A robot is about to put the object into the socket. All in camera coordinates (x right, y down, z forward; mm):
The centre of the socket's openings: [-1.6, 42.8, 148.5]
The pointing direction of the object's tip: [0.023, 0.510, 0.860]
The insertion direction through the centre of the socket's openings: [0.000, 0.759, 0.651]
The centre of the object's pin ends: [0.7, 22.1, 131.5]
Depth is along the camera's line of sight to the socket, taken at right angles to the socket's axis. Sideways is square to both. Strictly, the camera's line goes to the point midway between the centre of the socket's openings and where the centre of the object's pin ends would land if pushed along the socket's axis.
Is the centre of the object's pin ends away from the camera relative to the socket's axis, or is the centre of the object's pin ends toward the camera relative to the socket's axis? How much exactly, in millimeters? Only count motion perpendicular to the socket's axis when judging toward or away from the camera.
away, 0.6 mm
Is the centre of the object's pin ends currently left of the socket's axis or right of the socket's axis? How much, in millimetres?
right, 2.3 mm
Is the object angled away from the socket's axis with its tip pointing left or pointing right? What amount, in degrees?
right, 1°
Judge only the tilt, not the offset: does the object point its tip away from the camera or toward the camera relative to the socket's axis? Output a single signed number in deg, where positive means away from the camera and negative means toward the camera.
+19
